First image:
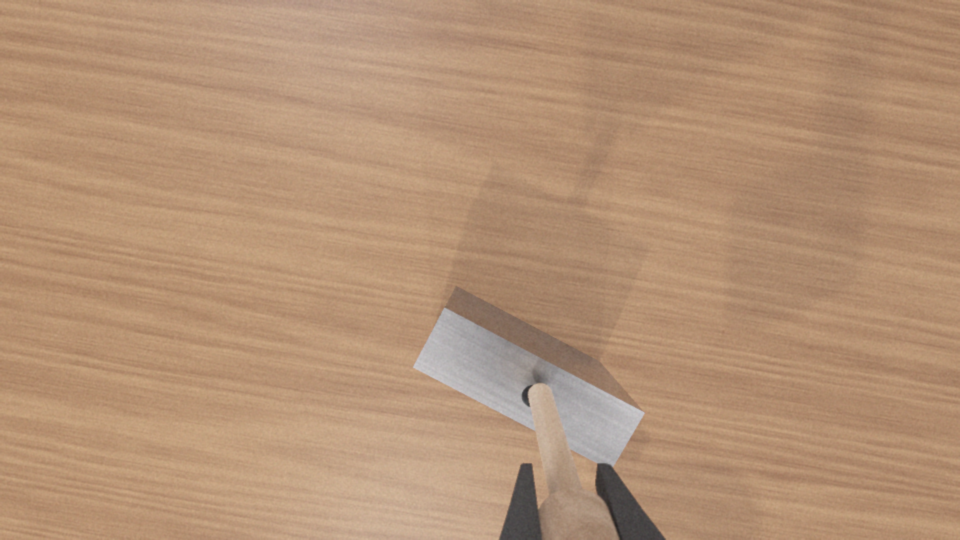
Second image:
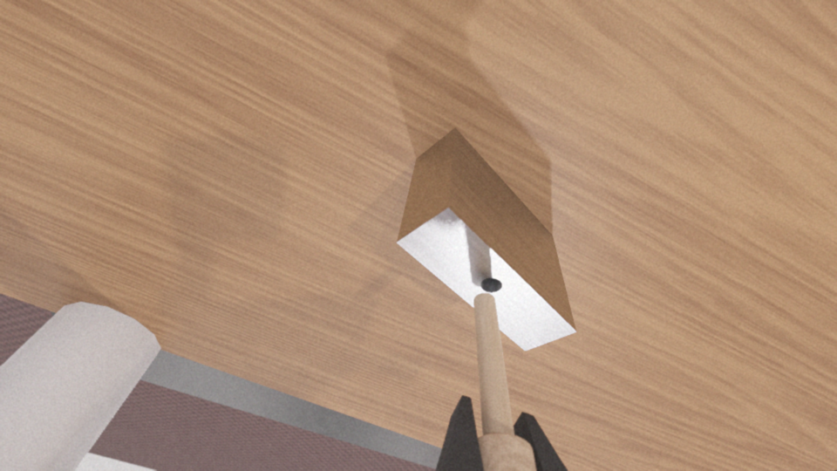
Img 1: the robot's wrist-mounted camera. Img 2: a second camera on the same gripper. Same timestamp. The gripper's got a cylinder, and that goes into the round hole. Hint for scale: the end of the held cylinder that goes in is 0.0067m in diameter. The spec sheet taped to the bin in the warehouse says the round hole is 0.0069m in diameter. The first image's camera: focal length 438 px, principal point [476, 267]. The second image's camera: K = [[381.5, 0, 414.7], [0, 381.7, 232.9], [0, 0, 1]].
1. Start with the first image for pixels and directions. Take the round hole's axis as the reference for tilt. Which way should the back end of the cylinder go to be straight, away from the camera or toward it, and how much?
Toward the camera, 7 degrees.
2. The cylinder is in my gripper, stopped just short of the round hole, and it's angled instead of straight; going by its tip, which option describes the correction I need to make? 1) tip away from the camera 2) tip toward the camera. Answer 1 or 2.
1
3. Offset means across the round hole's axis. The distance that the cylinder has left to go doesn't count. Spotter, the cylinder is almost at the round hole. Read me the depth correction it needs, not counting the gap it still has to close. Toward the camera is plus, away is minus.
-1.9 mm
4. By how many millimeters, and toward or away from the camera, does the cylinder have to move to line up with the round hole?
1.9 mm away from the camera.
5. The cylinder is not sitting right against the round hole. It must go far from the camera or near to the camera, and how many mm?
Far from the camera, by 1.9 mm.
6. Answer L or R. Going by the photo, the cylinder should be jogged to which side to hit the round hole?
L
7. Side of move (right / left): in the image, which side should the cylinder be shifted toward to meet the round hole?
Left
